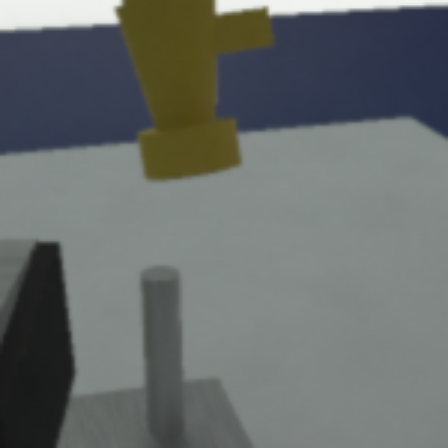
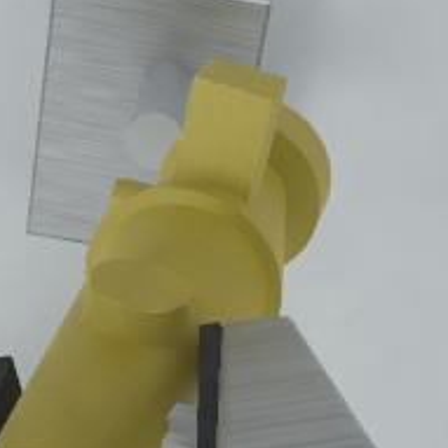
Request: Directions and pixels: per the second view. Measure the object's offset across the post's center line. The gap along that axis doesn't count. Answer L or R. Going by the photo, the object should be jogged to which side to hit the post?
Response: L
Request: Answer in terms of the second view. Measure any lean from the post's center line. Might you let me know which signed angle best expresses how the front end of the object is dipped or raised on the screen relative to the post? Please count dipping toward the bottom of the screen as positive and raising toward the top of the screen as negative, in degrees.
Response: -3°
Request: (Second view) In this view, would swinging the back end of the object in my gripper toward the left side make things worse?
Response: Yes
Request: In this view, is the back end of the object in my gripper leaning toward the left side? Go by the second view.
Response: Yes
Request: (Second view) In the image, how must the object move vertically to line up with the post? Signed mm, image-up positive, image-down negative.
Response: -3 mm
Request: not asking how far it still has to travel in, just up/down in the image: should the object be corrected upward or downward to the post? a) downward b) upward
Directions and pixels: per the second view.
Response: a
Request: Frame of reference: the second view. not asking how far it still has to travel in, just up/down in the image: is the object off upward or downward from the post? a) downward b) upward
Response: b
